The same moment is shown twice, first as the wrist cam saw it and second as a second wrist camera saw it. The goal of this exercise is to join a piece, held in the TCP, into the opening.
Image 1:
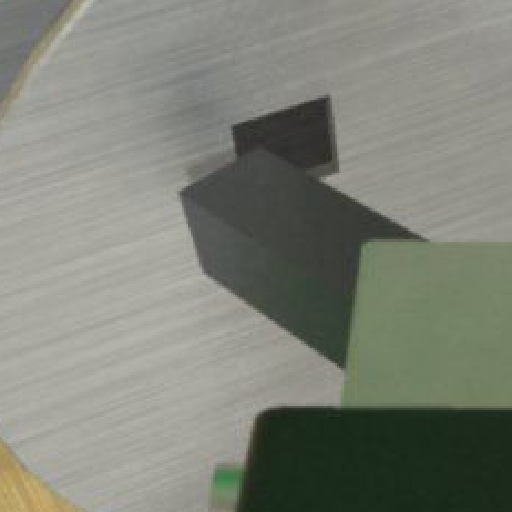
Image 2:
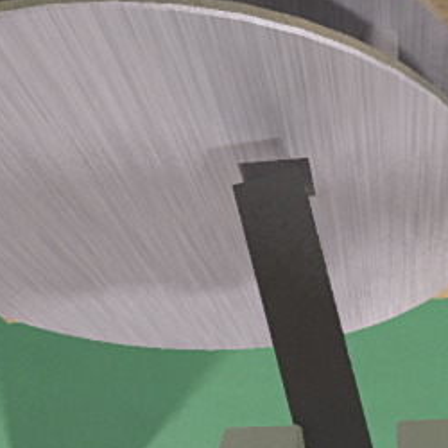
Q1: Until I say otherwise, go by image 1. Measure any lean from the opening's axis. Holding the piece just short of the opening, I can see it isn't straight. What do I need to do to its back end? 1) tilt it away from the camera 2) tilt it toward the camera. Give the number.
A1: 1
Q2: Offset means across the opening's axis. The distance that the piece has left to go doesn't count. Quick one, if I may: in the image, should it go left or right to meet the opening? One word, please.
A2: right
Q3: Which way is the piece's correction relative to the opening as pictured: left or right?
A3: Right
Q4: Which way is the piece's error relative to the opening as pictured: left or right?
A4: Left
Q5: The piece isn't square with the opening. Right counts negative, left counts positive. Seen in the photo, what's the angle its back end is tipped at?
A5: -19°
